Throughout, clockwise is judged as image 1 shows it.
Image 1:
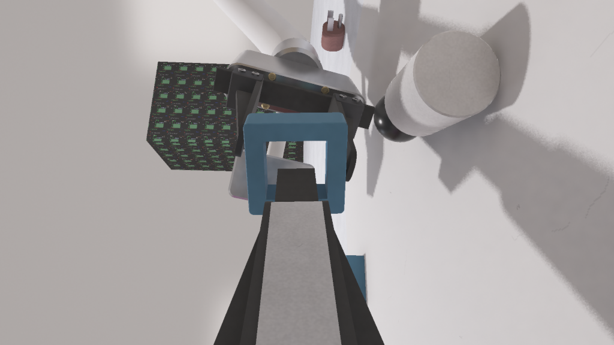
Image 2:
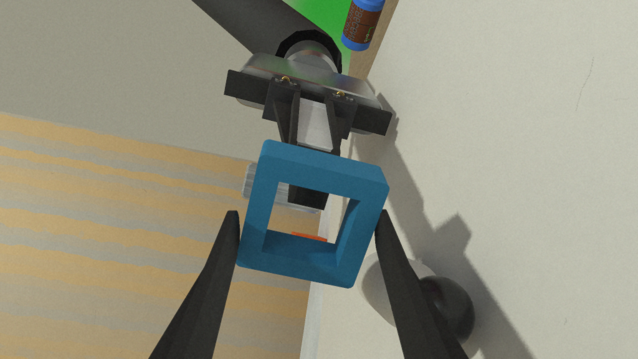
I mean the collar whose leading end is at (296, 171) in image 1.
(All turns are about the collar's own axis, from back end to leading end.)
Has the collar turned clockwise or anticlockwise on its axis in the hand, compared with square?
Anticlockwise
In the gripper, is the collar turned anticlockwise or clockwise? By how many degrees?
Anticlockwise, 14.9 deg
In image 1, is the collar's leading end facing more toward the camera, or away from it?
Toward
